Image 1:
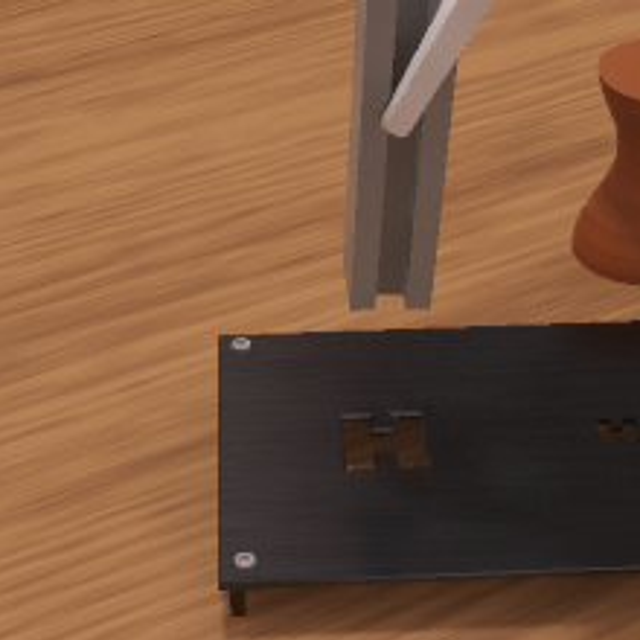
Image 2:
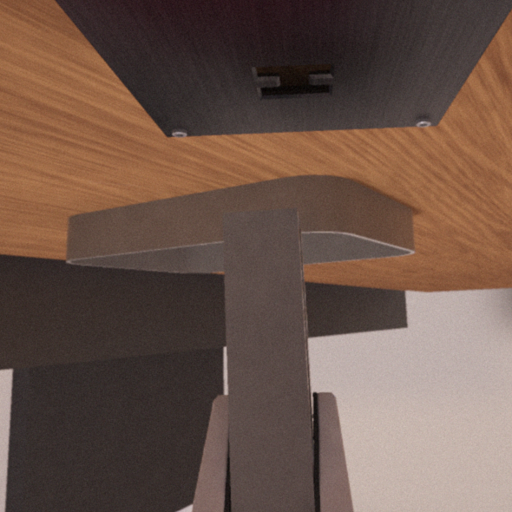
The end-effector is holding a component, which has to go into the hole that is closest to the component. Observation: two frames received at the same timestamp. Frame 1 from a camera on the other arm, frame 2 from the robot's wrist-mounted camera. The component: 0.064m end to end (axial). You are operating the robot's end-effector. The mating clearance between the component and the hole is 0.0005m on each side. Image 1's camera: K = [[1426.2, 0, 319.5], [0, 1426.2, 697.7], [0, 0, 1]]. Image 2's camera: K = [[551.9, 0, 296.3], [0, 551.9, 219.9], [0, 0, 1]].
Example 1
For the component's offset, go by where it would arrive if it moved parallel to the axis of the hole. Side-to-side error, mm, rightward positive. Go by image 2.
-8.1 mm
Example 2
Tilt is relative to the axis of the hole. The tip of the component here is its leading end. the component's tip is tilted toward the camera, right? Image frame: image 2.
no
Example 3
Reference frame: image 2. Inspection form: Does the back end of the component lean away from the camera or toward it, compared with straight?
The back end leans 2° toward the camera.
